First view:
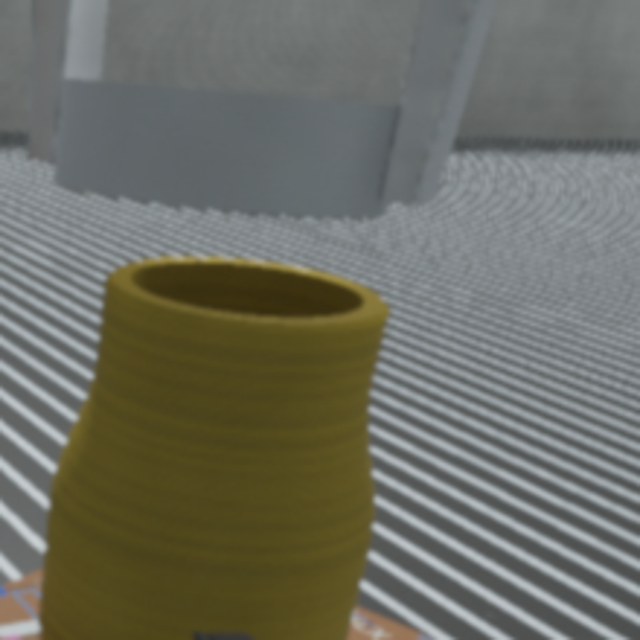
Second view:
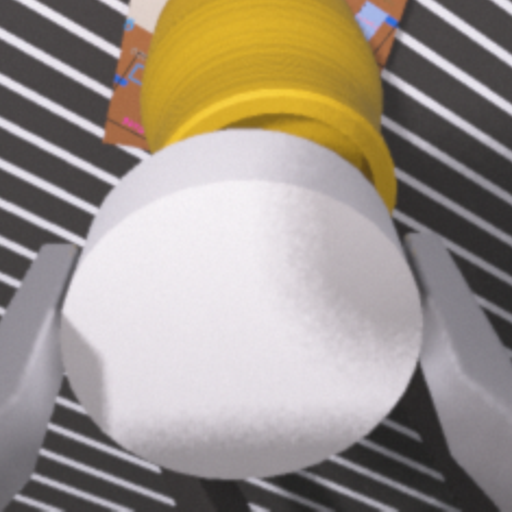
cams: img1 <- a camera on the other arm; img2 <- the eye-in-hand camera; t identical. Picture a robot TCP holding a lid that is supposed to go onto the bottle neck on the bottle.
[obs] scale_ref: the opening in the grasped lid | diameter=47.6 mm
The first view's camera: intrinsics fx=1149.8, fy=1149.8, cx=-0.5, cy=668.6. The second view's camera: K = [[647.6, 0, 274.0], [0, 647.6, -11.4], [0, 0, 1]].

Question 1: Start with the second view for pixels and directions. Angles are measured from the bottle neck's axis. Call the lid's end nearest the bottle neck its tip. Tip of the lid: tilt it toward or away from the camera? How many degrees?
Toward, 4°
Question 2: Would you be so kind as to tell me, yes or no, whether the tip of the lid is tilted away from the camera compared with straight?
Yes
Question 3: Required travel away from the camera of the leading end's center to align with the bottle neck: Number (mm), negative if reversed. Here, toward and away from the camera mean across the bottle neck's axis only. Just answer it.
-2
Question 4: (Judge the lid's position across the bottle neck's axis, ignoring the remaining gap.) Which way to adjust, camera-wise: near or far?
Near.
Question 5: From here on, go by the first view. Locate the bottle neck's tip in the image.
[246, 287]
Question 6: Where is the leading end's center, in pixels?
[217, 197]
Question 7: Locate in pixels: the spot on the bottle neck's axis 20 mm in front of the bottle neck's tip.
[268, 153]
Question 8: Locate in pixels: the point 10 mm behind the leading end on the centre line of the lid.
[227, 126]
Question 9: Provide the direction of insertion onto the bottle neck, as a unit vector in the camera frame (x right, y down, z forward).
[-0.06, 0.85, 0.52]
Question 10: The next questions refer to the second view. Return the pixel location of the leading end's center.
[243, 270]
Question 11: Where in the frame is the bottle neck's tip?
[274, 203]
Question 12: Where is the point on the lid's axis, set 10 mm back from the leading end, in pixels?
[243, 316]
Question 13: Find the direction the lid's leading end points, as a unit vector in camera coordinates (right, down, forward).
[-0.05, -0.26, 0.96]
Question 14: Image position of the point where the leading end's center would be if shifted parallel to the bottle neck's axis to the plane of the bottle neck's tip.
[241, 217]
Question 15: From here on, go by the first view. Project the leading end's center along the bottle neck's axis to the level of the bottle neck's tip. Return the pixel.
[204, 283]
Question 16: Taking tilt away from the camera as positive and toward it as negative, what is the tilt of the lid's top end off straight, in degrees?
+4°
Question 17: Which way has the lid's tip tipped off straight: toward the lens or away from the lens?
Toward the lens, by 4°.
